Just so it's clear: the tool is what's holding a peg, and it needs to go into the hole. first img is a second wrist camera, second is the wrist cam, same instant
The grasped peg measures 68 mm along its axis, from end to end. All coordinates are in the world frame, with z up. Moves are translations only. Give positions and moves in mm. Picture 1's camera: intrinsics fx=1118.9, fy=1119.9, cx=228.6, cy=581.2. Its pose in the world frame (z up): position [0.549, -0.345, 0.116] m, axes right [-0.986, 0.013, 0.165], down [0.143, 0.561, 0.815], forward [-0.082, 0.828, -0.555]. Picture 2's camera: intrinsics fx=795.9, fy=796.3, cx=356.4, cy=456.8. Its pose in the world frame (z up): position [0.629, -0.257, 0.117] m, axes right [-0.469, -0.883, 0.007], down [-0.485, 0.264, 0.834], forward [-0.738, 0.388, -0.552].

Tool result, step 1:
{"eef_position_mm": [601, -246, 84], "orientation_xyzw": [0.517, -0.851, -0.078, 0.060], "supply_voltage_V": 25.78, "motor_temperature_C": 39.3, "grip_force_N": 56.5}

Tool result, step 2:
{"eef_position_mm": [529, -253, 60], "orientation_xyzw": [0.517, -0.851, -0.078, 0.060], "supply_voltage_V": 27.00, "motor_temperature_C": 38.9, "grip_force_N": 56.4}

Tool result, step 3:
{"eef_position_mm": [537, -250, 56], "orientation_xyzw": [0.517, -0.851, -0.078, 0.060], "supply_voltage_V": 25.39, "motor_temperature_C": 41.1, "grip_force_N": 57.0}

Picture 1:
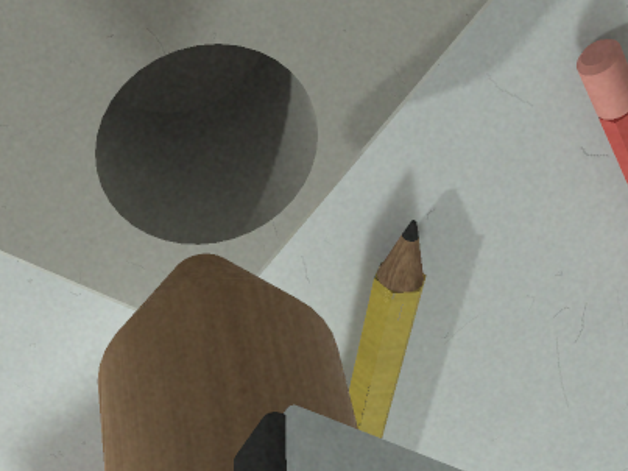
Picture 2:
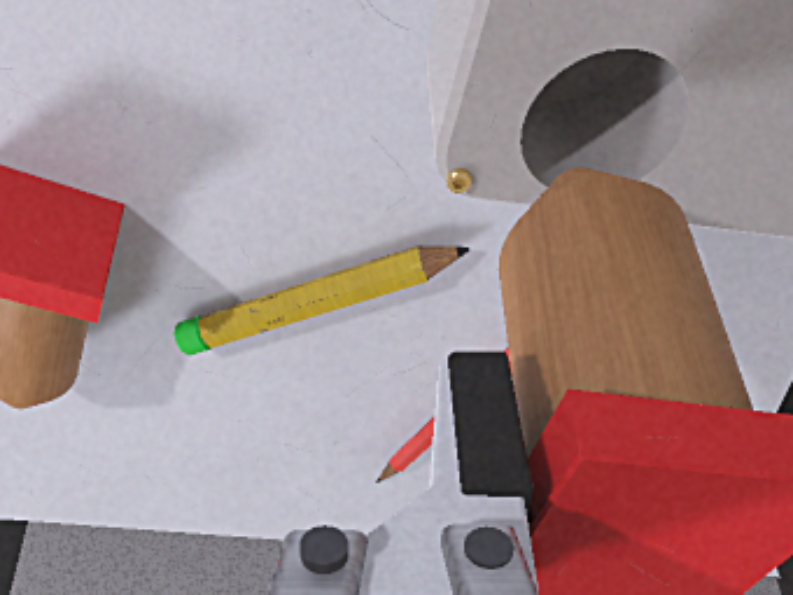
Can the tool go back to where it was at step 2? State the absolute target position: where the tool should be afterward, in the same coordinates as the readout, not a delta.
[529, -253, 60]
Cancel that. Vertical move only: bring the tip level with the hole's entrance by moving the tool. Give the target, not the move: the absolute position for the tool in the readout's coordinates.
[537, -250, 40]
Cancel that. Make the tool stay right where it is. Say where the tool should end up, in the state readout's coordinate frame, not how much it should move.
[537, -250, 56]
